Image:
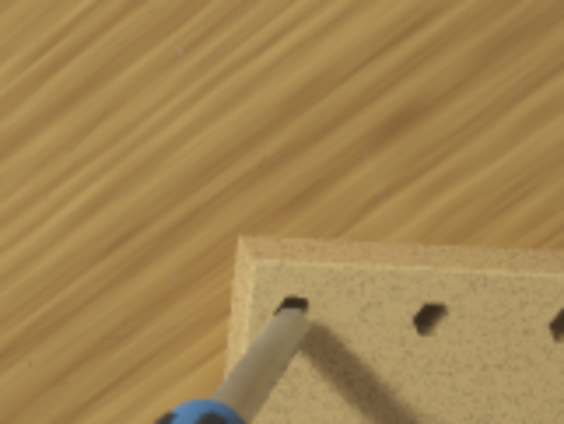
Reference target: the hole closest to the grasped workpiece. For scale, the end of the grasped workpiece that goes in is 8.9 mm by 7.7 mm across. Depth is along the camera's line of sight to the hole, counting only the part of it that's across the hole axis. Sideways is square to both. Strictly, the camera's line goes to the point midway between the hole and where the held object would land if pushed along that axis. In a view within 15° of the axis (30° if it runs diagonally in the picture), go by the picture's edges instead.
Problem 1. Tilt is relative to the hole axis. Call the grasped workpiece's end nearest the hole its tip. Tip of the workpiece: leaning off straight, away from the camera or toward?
Away

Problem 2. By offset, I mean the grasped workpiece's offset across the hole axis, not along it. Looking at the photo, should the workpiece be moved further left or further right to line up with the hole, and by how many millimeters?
Further right, 1.6 mm

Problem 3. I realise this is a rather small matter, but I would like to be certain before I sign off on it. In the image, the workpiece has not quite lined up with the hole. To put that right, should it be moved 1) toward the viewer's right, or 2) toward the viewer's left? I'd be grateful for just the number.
1

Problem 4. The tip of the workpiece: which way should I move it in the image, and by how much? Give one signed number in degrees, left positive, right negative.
15°

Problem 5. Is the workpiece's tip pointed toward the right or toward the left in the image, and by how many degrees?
Toward the right, 15°
